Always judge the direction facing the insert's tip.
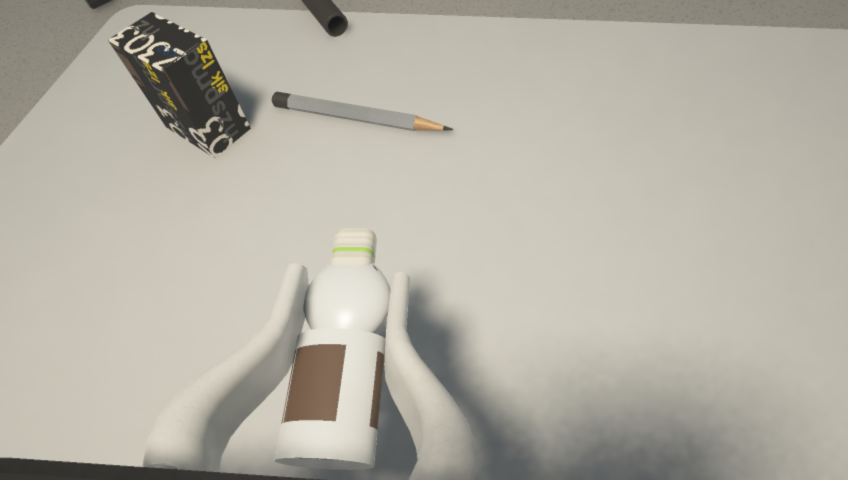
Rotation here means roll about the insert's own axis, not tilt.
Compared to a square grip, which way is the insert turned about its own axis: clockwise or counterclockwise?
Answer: Clockwise
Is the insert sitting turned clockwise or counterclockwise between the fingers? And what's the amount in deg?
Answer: Clockwise, 9°
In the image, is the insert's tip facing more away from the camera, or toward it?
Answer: Away
